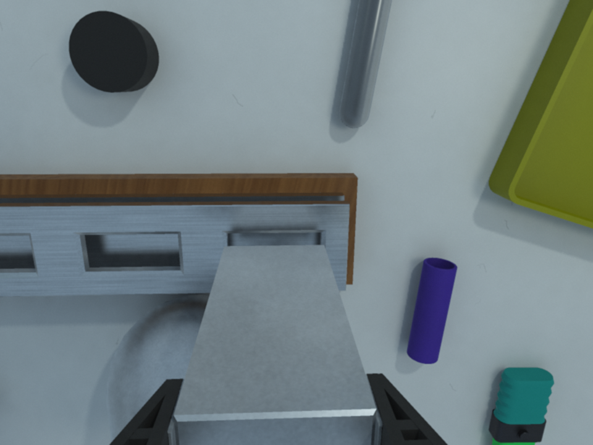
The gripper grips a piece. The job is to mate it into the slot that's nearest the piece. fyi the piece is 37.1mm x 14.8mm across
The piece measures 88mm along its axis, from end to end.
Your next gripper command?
It's lined up and straight, so push it straight in.

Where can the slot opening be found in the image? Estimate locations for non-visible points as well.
(274, 252)

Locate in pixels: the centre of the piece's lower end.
(274, 263)

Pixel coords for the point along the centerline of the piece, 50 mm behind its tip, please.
(275, 335)

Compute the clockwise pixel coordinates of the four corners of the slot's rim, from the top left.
(226, 234), (321, 233), (321, 269), (227, 271)

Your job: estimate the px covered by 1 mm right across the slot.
2.5

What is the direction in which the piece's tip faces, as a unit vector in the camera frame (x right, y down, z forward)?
[-0.05, -0.30, 0.95]

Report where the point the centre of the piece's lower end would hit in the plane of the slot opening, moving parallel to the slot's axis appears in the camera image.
(274, 252)

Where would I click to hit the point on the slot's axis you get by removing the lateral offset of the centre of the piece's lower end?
(274, 263)

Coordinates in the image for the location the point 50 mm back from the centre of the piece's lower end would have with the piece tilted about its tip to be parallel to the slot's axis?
(275, 335)
